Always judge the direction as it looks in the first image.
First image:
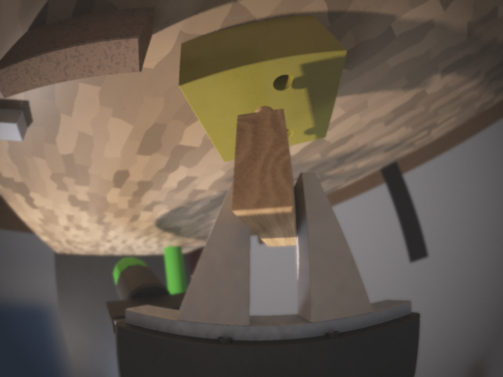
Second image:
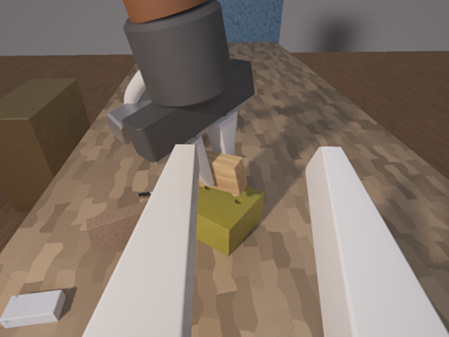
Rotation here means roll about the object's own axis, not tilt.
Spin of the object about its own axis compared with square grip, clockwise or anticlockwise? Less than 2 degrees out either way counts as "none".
Anticlockwise
